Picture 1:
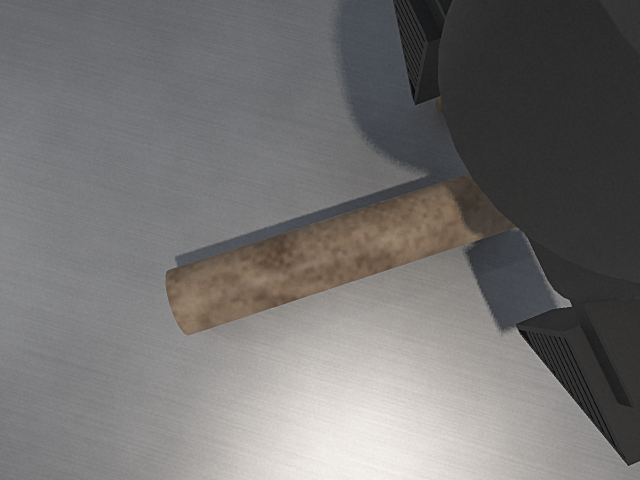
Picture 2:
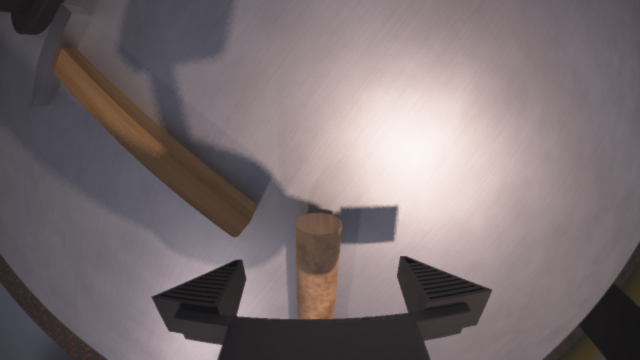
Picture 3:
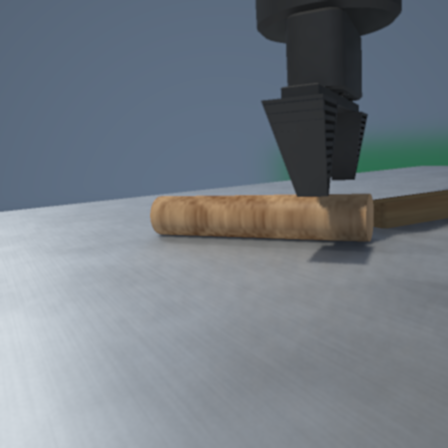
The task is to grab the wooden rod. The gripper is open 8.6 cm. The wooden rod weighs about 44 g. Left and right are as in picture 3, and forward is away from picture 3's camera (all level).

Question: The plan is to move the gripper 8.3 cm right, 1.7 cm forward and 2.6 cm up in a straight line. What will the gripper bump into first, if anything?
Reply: Nothing
